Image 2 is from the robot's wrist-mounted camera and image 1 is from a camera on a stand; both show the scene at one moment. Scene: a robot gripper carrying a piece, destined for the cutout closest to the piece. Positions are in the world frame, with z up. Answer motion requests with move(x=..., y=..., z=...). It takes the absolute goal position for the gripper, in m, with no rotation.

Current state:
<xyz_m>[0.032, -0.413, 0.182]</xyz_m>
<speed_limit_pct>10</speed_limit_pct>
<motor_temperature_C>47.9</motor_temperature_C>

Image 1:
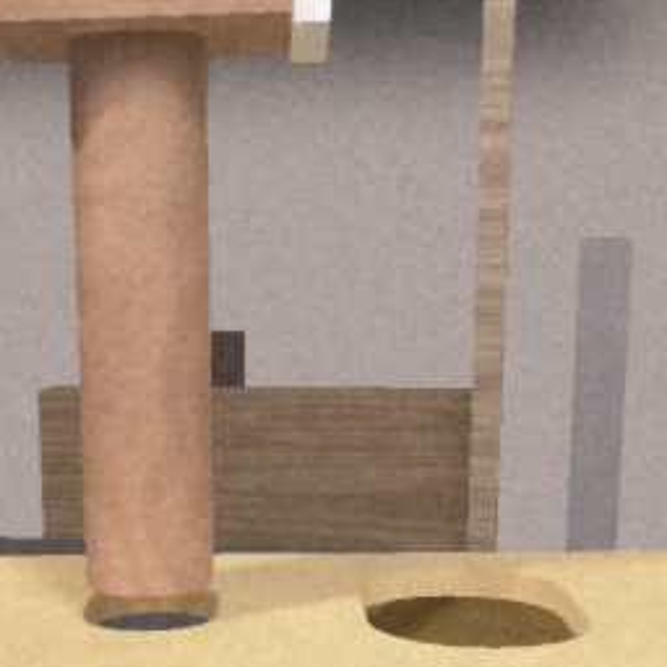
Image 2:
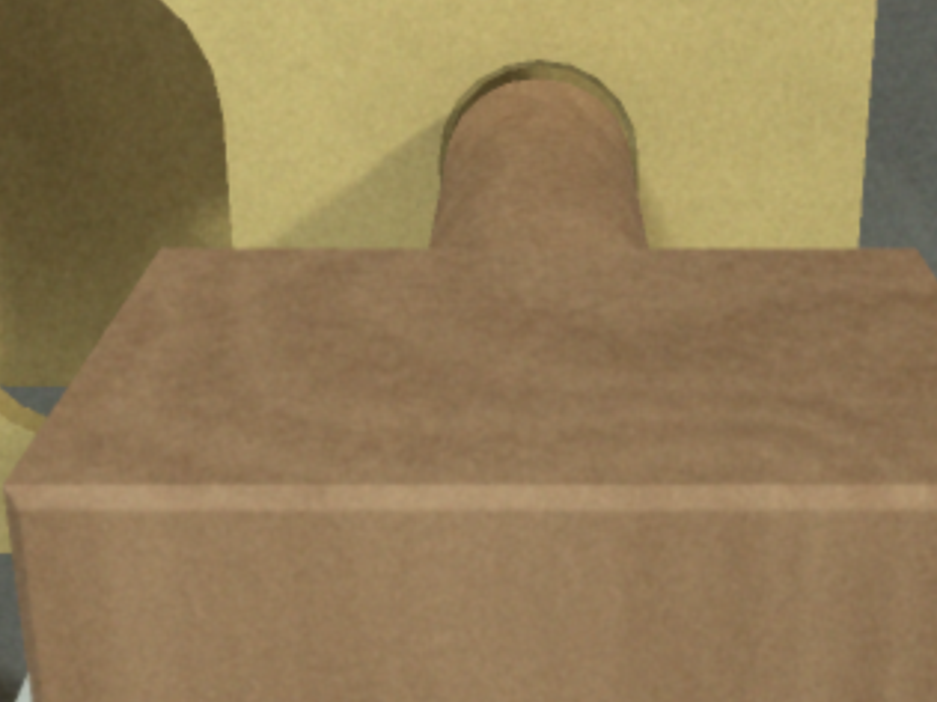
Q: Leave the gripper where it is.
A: move(x=0.032, y=-0.413, z=0.182)
